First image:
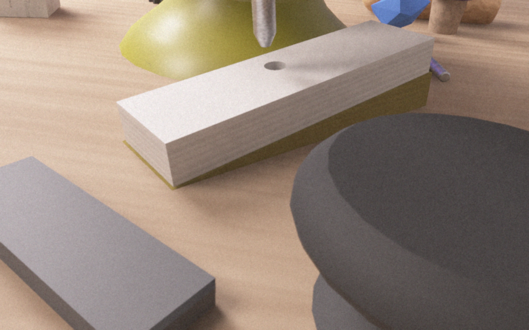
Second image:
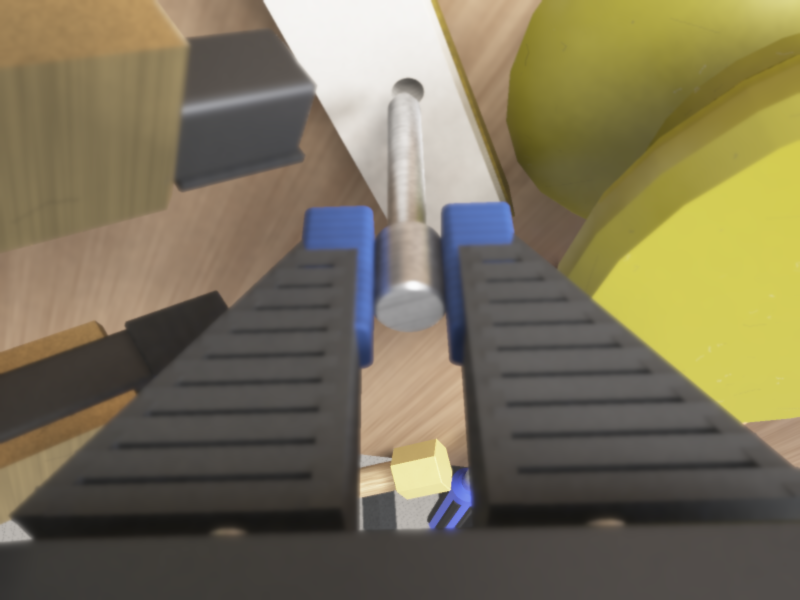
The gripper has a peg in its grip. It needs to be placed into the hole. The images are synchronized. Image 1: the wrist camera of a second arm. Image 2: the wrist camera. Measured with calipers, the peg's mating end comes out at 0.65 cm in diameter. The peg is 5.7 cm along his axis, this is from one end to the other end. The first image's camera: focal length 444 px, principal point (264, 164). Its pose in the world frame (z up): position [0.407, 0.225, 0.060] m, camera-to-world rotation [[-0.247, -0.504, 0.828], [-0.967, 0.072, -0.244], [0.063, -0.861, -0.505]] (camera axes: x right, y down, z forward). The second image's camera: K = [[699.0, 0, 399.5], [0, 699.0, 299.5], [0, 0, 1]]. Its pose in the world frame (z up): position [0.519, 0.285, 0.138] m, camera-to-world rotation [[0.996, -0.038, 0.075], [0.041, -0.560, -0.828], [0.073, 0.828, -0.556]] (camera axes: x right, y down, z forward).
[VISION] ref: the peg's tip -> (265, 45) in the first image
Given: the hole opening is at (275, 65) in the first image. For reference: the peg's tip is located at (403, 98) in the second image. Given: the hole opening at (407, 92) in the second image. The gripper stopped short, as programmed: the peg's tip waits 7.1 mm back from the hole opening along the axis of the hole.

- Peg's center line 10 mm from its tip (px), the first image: (263, 10)
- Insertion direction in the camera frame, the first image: [0.04, 0.82, 0.57]
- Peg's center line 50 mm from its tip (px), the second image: (408, 277)
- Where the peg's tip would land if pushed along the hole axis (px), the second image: (402, 79)
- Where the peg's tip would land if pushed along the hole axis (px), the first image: (266, 68)
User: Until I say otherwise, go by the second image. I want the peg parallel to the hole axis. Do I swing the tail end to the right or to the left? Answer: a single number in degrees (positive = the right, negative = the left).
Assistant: 1
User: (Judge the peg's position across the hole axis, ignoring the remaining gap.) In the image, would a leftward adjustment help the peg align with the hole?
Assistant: No
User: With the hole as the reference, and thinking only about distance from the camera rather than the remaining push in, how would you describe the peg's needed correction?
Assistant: Further from the camera
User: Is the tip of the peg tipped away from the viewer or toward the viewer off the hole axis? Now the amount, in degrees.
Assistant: Away, 1°
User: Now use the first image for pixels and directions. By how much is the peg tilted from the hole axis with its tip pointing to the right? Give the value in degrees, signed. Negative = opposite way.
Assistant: 1
